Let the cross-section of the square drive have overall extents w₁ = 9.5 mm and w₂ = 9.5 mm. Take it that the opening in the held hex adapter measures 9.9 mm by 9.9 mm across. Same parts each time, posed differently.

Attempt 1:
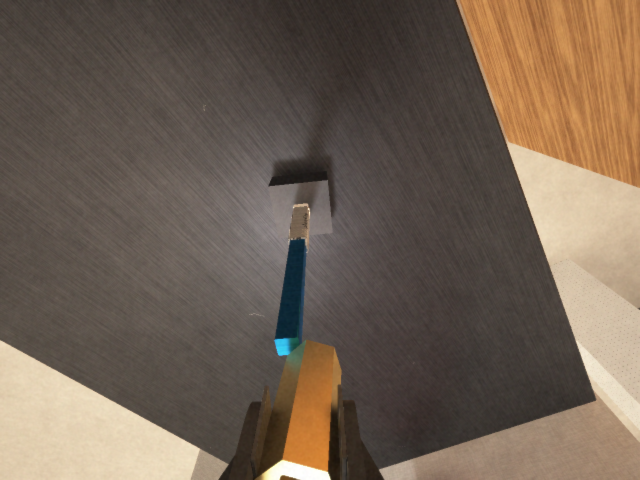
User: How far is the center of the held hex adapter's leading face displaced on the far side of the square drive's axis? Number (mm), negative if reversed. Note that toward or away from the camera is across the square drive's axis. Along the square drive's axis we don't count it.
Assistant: +5

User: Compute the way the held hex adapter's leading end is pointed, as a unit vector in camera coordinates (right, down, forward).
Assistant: [0.08, -0.30, 0.95]

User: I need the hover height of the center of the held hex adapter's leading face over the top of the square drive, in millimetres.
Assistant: 3

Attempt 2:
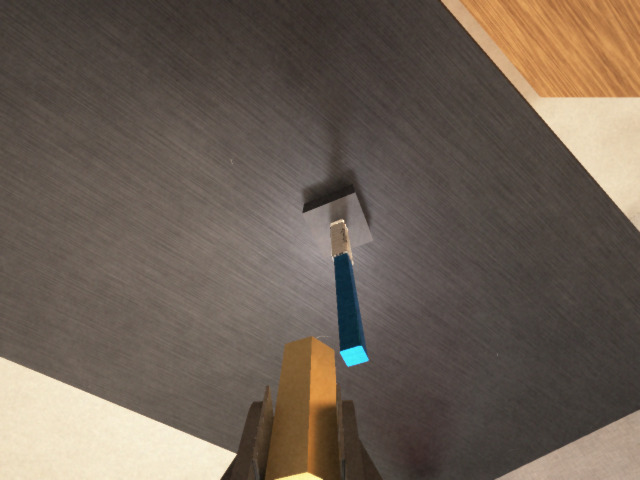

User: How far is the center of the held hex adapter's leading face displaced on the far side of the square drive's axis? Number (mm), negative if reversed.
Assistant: -4

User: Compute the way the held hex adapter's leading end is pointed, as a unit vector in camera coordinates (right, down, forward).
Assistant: [0.00, -0.40, 0.91]

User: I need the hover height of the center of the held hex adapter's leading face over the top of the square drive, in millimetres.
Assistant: 4

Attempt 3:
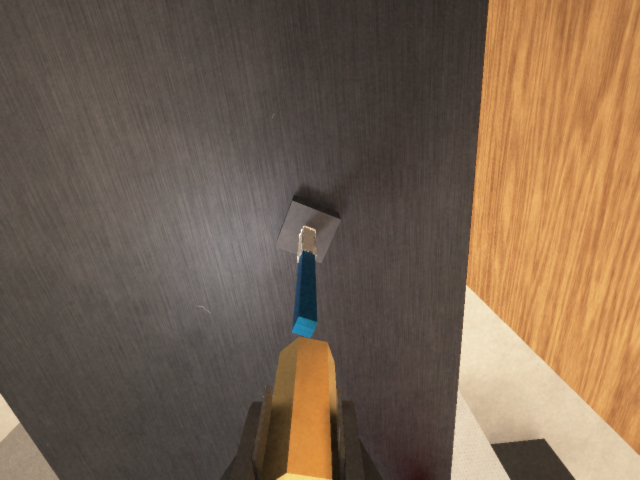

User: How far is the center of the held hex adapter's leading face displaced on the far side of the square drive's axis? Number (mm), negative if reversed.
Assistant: -1

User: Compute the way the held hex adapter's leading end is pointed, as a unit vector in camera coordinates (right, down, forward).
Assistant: [0.00, -0.40, 0.91]

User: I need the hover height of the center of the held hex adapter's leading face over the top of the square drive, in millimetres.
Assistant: 19

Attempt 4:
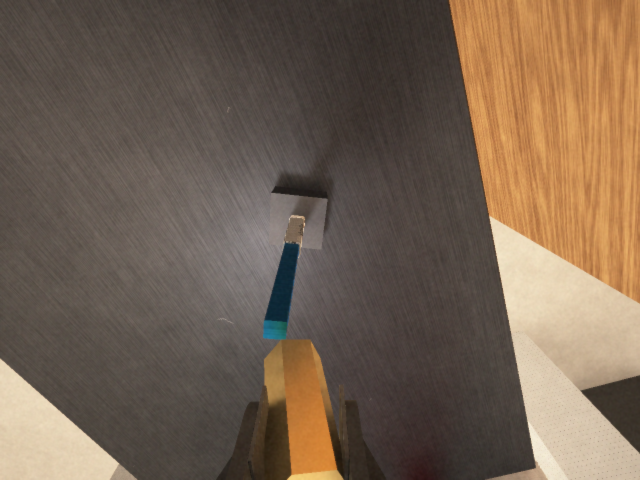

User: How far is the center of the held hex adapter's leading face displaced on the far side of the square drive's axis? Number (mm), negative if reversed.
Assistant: +6

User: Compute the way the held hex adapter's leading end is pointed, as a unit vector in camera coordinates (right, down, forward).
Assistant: [-0.18, -0.39, 0.90]

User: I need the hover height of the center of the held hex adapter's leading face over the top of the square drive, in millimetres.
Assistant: 8

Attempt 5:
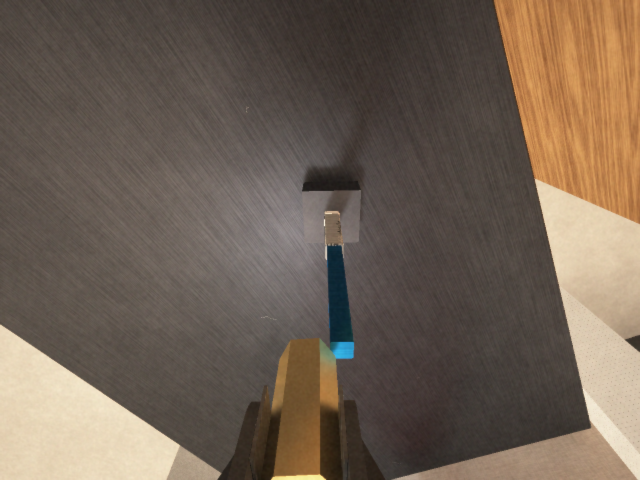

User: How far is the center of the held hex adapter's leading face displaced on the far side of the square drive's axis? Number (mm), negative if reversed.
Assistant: +1

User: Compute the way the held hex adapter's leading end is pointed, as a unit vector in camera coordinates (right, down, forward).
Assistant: [0.00, -0.40, 0.91]

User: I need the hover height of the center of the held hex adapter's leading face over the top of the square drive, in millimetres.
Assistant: 2

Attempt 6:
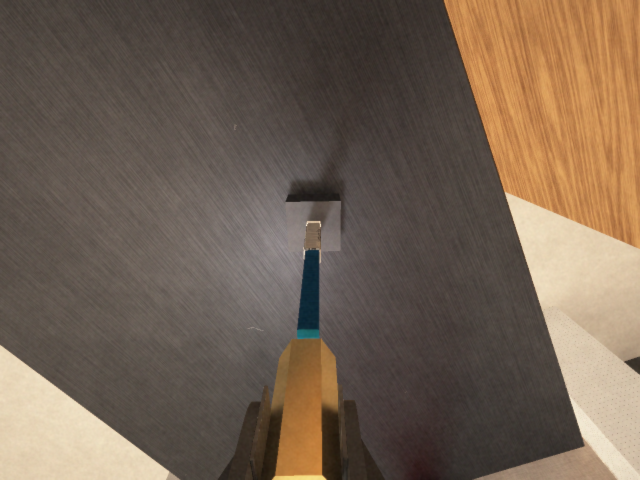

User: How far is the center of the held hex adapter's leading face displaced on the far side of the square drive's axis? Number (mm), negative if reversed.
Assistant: 0

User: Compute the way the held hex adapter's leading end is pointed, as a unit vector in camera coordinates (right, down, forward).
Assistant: [0.00, -0.40, 0.91]

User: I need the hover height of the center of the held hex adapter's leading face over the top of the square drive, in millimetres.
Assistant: 10

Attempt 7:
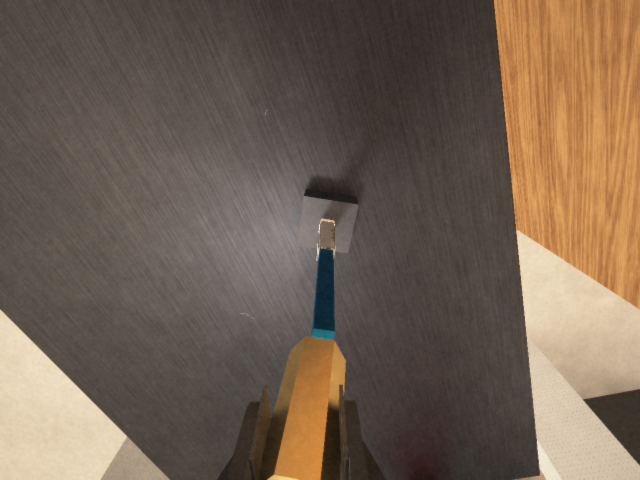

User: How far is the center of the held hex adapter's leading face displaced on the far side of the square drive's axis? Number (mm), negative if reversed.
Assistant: -1

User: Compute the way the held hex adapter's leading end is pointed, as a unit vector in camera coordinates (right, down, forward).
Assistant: [0.12, -0.44, 0.89]

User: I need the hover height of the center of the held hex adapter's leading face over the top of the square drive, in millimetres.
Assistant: 11
